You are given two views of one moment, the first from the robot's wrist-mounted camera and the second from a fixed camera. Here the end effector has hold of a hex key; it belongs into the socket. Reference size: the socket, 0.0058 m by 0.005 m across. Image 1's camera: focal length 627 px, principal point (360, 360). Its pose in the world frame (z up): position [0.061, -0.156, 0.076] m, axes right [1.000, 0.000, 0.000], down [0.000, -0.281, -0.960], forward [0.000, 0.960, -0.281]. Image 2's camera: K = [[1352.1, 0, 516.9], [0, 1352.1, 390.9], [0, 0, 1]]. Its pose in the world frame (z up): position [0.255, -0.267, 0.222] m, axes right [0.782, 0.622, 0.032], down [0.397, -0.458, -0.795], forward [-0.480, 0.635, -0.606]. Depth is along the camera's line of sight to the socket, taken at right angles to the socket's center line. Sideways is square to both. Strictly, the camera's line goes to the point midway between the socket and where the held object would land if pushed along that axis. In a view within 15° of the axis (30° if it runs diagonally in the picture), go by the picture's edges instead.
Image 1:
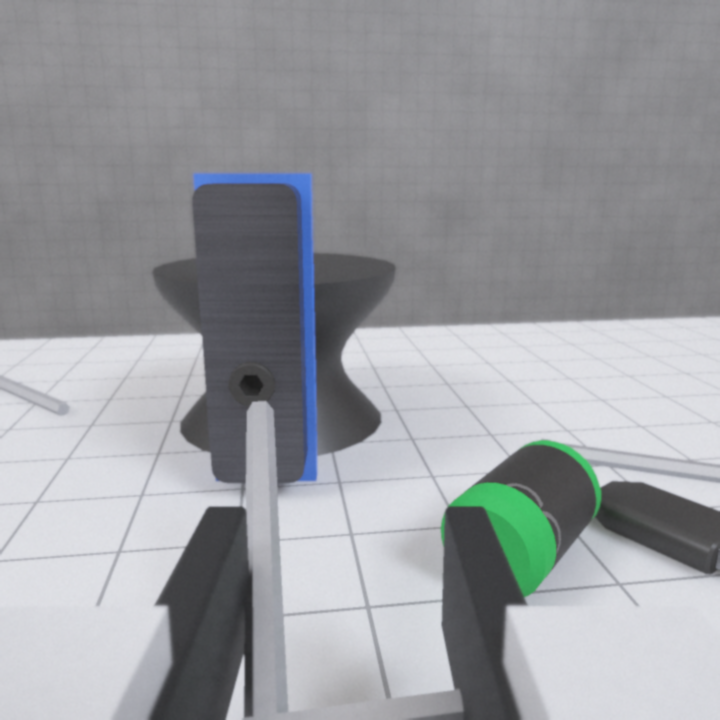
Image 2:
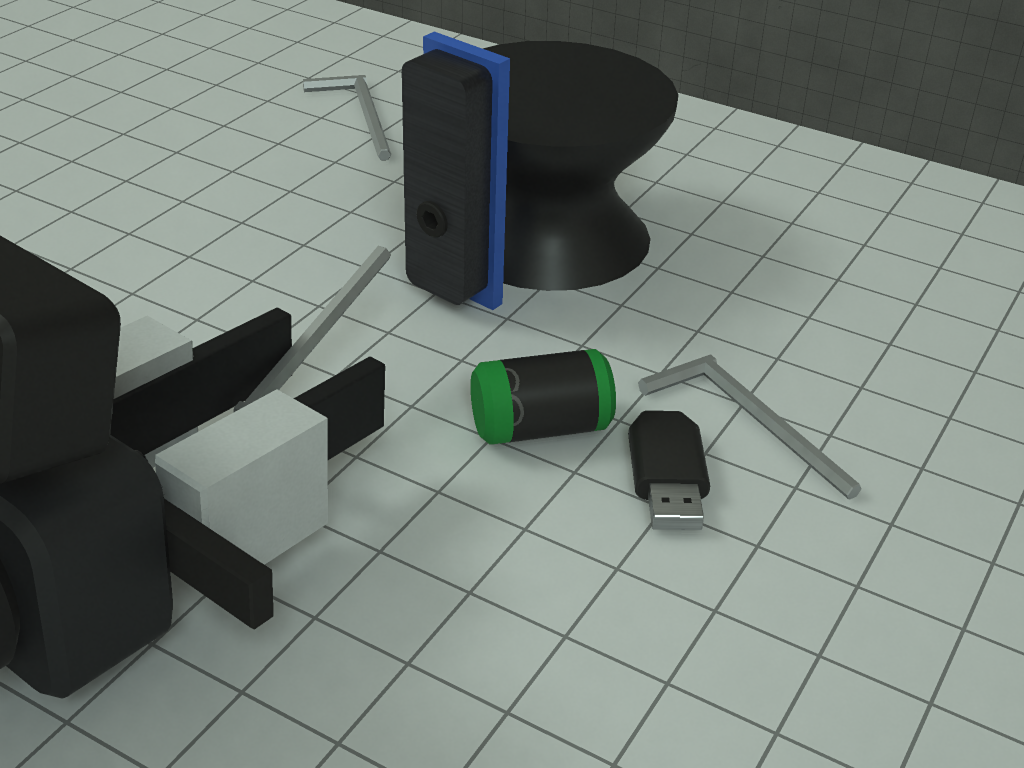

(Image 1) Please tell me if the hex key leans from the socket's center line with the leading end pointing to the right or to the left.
Left

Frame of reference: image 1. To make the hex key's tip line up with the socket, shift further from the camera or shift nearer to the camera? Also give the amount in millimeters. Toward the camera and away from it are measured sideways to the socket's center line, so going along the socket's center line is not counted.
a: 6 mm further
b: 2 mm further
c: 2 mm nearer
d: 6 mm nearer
a

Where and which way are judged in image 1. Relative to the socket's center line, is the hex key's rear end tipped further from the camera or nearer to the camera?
Further

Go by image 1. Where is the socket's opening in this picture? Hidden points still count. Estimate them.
(251, 385)

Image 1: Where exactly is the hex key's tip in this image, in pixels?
(260, 410)

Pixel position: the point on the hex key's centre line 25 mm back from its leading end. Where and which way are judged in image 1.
(262, 502)

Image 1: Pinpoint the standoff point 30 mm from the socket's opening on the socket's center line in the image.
(223, 438)

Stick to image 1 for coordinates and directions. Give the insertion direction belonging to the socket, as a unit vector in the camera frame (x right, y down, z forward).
[0.00, -0.28, 0.96]

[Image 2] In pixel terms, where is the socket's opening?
(429, 220)

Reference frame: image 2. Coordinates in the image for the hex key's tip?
(384, 251)

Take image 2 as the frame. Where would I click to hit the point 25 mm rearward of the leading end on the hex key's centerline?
(330, 314)

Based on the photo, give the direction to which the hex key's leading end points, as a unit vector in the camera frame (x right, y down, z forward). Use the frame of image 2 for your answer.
[0.49, -0.69, 0.53]

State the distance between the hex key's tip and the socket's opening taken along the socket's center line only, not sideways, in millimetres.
25

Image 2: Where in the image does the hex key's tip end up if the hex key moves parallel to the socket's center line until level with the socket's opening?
(446, 216)

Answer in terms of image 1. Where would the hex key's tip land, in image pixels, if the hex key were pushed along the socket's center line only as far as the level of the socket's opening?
(277, 370)

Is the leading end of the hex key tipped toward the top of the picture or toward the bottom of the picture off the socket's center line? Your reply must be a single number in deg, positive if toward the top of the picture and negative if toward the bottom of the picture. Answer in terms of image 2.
+16

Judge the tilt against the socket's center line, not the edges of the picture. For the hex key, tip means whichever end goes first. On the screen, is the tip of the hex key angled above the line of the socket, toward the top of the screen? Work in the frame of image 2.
Yes
